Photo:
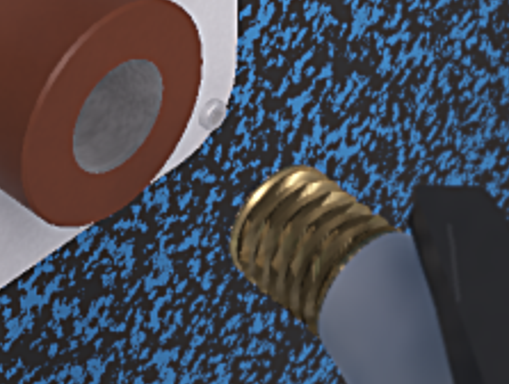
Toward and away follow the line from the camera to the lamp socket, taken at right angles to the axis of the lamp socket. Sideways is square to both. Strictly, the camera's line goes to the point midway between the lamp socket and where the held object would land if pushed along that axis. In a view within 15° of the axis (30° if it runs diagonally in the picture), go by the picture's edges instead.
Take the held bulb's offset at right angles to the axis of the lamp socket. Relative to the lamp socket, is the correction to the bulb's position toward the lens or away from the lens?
Away from the lens

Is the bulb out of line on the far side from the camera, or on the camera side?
On the camera side, 3.2 mm.

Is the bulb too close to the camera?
Yes.

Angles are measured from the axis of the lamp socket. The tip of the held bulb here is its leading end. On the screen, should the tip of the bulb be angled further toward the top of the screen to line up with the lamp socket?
No

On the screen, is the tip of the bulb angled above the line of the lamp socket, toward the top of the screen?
Yes

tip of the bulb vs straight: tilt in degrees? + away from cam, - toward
+5.5°
